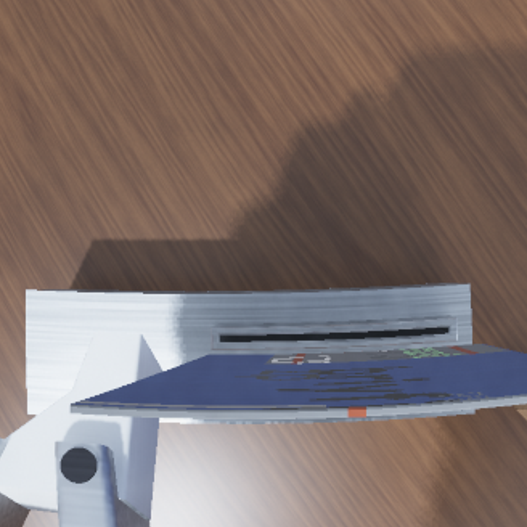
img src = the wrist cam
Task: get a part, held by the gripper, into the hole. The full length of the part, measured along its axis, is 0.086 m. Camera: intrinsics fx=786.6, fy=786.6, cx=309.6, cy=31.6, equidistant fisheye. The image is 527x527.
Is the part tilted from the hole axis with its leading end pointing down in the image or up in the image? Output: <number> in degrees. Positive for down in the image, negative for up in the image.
2
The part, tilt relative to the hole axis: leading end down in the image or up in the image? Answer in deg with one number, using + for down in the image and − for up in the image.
2
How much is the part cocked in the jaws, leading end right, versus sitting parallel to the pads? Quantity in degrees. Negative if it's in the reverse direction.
-1
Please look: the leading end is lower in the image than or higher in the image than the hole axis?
Lower
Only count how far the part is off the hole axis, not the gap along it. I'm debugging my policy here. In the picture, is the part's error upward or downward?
Downward
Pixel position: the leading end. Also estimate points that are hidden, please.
[345, 354]
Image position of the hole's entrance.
[334, 336]
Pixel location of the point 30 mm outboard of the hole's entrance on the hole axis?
[335, 348]
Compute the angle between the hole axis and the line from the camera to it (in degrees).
5
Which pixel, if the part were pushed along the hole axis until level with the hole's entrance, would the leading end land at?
[342, 340]
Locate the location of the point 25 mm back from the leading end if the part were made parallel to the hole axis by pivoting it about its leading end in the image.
[348, 369]
